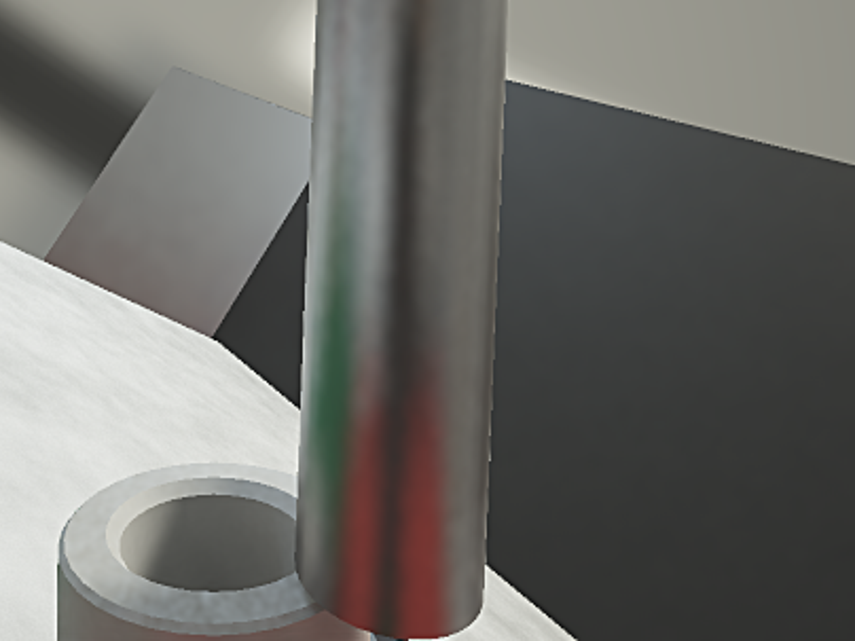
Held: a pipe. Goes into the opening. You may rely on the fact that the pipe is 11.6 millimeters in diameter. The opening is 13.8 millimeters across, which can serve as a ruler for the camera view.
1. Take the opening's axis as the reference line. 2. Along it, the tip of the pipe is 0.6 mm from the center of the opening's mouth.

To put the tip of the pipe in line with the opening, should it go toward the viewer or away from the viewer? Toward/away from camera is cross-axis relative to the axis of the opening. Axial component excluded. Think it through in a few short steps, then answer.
Tip at [385, 571], opening at [213, 525]
Gap along the axis ≈ 0.6 mm
Pushed straight in, it lands at [386, 580]
Its miss has a component of 44.0 px toward the viewer
Scale that way ≈ 8.14 px/mm
Offset = 44.0 / 8.14 = 5.4 mm
Answer: Away
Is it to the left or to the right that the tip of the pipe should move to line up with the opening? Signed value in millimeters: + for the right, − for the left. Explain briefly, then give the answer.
Tip at [385, 571], opening at [213, 525]
Gap along the axis ≈ 0.6 mm
Pushed straight in, it lands at [386, 580]
Its miss has a component of 171.5 px to the right
Scale that way ≈ 14.73 px/mm
Offset = 171.5 / 14.73 = 11.6 mm
Answer: -11.6
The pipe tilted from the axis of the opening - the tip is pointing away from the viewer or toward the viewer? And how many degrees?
3° away
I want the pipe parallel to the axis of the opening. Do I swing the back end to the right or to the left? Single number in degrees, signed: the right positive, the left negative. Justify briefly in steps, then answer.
Tip at [385, 571]
30 mm back along its center line: [404, 99]
If it were straight, that would be at [379, 101]
The difference has a component of 21.6 px to the right
At about 15.82 px/mm, that's 21.6 / 15.82 = 1.4 mm
Its back end leans asin(1.4 / 30) = 3° that way, so its tip points to the left
Answer: -3
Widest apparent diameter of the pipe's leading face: 194 px
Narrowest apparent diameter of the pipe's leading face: 112 px
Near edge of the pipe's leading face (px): [400, 639]
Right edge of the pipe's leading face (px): [480, 581]
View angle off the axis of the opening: 63°
